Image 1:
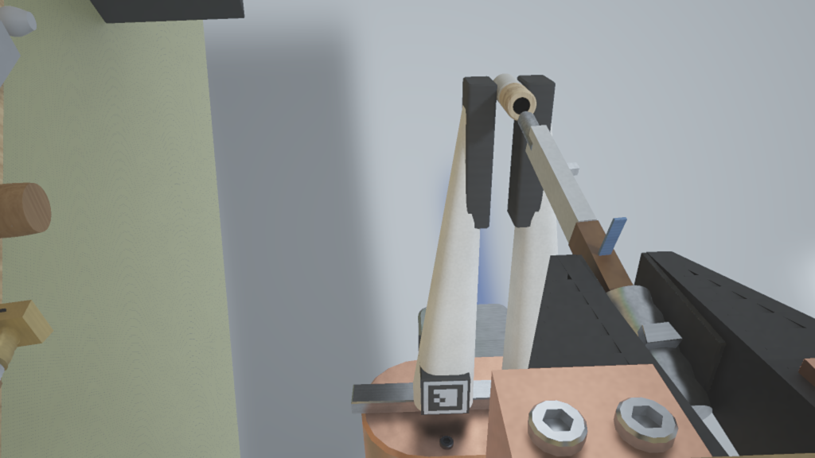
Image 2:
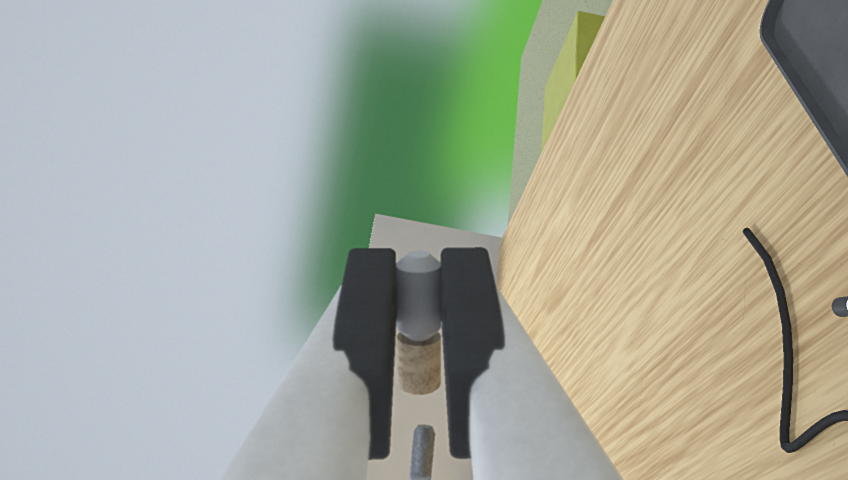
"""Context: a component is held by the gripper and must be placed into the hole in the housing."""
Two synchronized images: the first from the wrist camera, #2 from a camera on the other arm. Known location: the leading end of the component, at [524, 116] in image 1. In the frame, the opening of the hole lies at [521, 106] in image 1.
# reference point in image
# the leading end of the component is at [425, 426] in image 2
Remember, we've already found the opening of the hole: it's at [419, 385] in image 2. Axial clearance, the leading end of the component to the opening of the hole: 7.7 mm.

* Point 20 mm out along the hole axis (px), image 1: [543, 129]
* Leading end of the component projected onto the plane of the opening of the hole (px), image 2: [424, 386]
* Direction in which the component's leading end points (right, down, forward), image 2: [0.09, -1.00, 0.02]
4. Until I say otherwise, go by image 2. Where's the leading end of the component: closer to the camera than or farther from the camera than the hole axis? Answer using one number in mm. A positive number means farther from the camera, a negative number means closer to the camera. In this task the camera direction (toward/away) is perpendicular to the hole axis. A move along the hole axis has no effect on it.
0
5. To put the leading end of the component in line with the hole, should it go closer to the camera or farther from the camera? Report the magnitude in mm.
0 mm
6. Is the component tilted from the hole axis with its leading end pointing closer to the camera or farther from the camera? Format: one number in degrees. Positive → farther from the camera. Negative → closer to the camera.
19
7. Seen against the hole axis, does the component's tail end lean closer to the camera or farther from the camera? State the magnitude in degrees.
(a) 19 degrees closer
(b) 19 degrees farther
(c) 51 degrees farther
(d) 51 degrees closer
a
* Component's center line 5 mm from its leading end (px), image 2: [422, 454]
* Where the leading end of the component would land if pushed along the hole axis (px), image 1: [517, 108]
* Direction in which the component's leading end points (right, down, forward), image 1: [-0.13, -0.73, 0.67]
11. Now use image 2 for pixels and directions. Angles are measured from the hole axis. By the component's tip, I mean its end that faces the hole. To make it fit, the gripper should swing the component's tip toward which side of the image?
Left
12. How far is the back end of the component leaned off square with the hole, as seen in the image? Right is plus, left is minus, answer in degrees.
-6°
